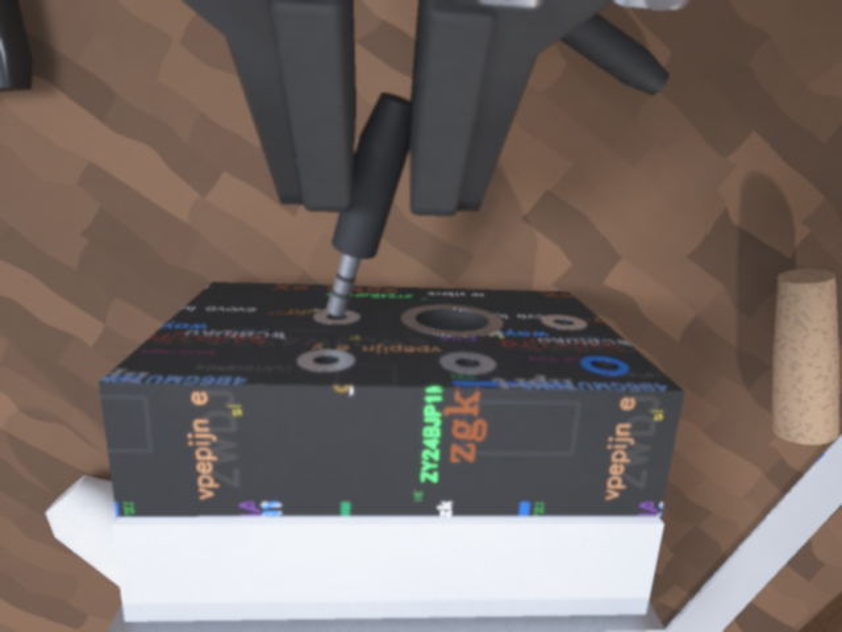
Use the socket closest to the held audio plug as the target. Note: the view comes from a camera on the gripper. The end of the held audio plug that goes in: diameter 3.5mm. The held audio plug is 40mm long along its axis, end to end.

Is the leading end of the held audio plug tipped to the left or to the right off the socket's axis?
Left

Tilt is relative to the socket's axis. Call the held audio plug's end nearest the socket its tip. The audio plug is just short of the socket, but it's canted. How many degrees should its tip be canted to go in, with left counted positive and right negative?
-14°

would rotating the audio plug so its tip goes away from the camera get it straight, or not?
no

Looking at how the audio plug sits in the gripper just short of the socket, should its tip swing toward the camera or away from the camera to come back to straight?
Its tip should swing 16° toward the camera.

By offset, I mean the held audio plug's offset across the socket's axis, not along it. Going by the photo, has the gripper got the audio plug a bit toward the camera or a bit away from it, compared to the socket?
A bit toward the camera, 3.4 mm.

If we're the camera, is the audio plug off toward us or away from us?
toward us

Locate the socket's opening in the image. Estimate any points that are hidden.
(336, 316)

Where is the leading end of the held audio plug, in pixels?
(335, 312)

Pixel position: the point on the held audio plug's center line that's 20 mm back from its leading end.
(363, 216)

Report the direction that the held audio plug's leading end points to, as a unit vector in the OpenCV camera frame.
[-0.31, 0.81, 0.50]

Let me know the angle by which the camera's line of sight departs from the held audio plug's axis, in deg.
58

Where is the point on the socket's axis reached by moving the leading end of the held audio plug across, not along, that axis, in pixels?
(336, 307)

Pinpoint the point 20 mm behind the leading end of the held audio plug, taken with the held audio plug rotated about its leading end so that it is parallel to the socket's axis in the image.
(335, 204)

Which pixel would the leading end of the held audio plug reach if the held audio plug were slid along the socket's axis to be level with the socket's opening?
(335, 322)
